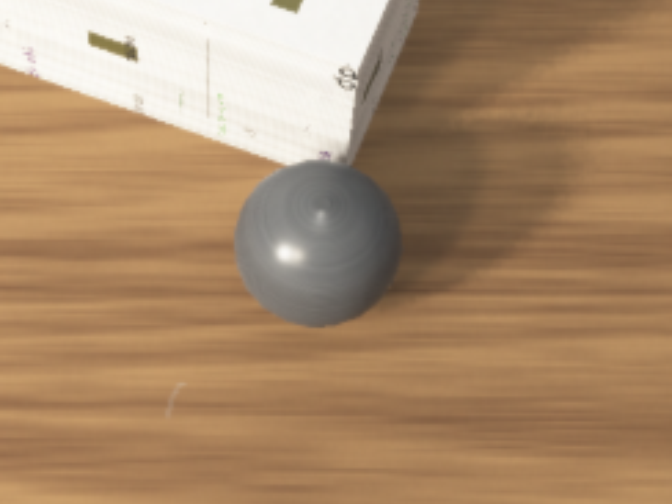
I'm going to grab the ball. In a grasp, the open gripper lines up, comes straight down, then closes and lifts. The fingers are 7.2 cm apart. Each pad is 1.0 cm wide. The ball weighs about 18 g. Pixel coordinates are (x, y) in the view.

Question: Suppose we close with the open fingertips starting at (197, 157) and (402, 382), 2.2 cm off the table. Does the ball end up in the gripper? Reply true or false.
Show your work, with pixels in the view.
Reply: Way in: clear.
The fingers overlap it by 1.6 cm from their tips.
Width at the pads: 3.6 cm
Once gripped, the pads press on it about 20° from head-on.
Weight: about 18 g
Center of mass: (317, 243), 0.8 cm horizontally from the middle of where it's gripped
The pads can hold that.
Answer: true
